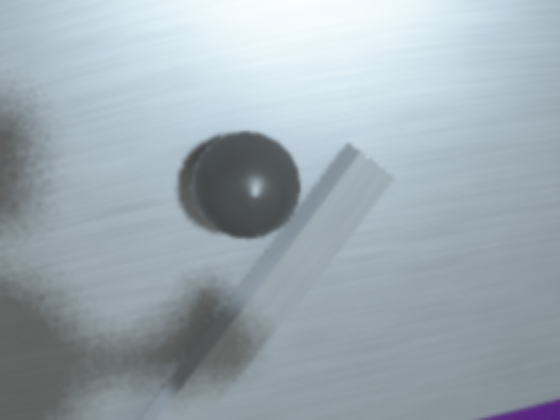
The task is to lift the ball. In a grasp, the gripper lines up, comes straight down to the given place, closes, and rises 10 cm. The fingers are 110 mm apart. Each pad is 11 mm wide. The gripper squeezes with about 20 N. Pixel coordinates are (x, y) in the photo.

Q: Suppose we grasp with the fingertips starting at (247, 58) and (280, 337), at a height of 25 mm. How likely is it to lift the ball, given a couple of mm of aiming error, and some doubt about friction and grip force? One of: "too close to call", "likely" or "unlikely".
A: too close to call
